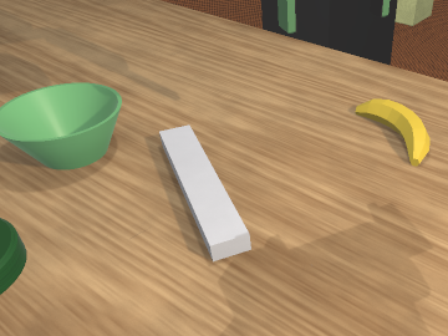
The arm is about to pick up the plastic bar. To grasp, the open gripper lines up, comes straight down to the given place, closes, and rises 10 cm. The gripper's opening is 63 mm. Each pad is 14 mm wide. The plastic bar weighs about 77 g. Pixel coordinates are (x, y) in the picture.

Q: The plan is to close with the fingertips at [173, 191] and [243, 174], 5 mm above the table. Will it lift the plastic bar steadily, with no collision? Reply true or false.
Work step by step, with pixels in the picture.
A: Way in: clear.
The fingers overlap it by 11 mm from their tips.
Width at the pads: 29 mm
Once gripped, the pads press on it head-on.
Weight: about 77 g
Center of mass: [199, 183], 3 mm horizontally from the middle of where it's gripped
The pads can hold that.
Answer: true
